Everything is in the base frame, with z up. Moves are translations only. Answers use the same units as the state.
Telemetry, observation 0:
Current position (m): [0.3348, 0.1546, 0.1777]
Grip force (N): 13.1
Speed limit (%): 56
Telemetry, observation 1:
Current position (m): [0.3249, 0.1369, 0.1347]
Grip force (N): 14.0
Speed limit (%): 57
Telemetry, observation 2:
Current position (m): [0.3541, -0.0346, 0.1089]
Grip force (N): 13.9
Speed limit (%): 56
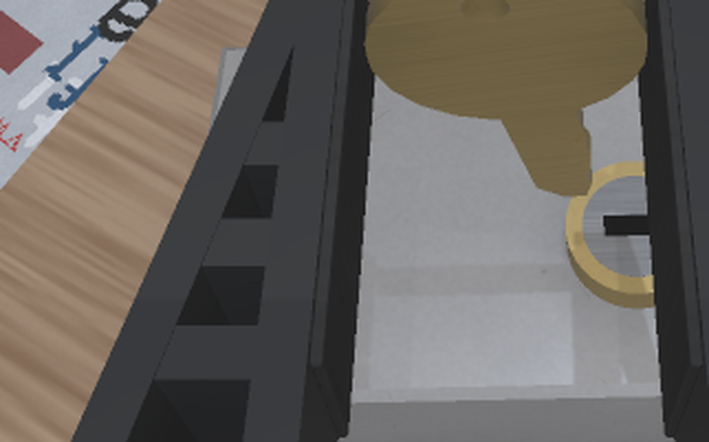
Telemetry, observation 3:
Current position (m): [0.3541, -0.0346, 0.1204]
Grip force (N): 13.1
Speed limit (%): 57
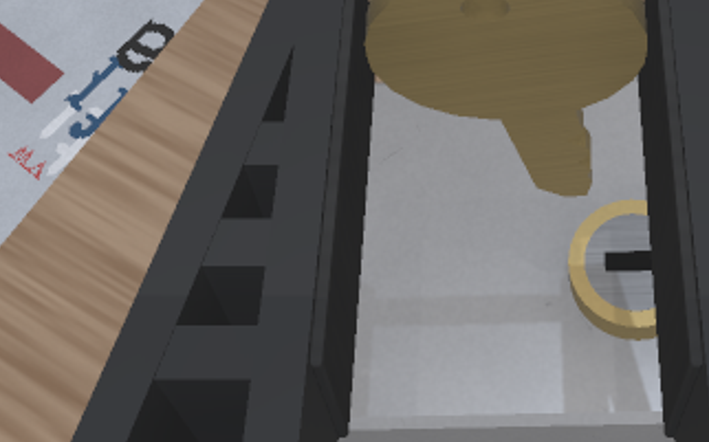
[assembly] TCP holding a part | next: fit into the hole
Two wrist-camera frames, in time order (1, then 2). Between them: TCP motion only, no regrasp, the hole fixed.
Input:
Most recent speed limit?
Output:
57%
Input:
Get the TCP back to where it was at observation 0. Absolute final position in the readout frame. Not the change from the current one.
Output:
[0.3348, 0.1546, 0.1777]
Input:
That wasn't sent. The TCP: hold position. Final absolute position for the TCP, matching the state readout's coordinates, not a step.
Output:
[0.3541, -0.0346, 0.1204]
